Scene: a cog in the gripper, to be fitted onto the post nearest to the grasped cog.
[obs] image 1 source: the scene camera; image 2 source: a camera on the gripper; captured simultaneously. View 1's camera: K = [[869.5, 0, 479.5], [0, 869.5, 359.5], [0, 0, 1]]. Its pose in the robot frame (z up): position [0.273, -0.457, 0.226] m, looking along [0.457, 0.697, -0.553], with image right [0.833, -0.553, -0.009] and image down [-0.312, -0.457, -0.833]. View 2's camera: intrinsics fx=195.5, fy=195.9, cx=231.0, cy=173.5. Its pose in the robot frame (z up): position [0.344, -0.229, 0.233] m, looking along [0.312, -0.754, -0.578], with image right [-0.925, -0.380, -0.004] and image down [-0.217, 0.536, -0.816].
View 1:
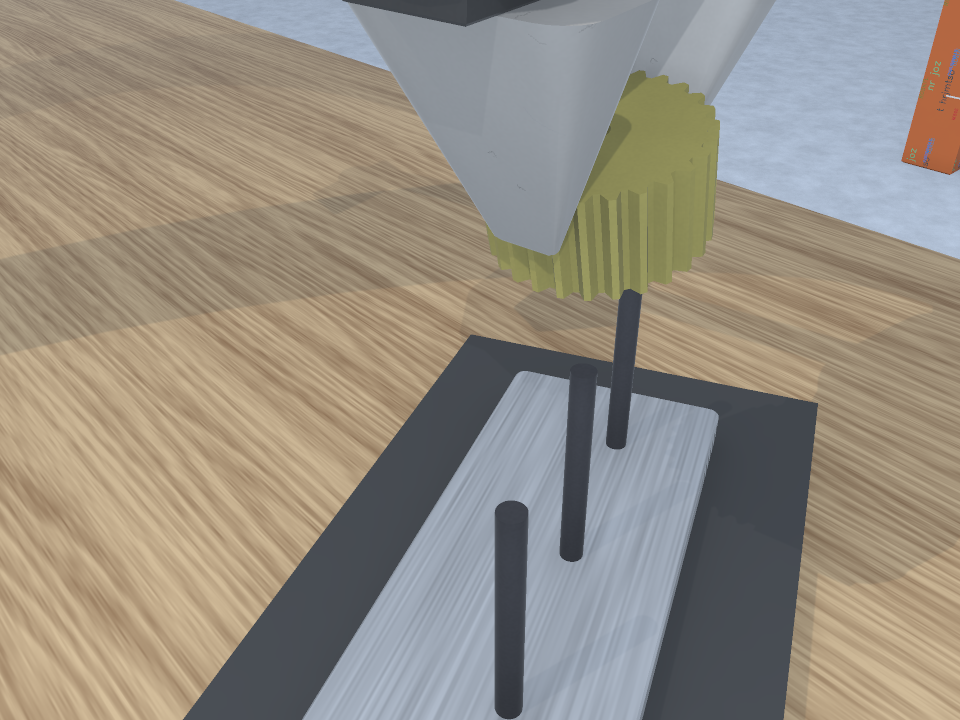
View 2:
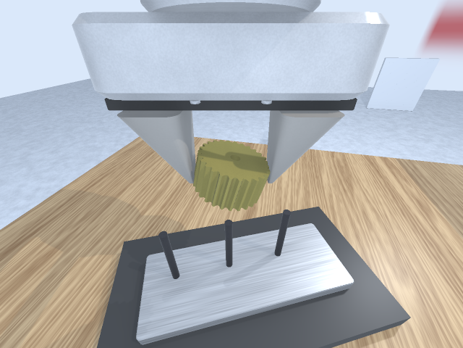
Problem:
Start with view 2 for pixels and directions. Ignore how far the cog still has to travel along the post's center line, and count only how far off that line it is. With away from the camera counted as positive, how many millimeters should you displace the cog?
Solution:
-0.9 mm
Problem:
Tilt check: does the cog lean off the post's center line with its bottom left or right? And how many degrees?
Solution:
left, 14 degrees
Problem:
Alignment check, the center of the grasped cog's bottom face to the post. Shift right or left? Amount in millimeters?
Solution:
right, 0.6 mm
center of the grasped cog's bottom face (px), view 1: [598, 225]
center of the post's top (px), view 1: [583, 370]
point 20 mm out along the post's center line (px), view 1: [588, 297]
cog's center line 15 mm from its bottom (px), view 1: [595, 166]
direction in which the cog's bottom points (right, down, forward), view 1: [0.14, 0.69, 0.71]
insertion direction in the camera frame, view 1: [0.01, 0.83, 0.55]
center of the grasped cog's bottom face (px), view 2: [227, 185]
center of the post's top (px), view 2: [228, 222]
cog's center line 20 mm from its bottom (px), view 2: [234, 162]
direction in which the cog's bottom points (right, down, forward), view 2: [-0.24, 0.80, 0.56]
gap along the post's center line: 37.7 mm
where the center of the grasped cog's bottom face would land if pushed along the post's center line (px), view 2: [227, 221]
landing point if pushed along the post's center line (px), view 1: [588, 370]
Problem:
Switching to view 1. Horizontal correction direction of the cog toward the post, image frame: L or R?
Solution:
L
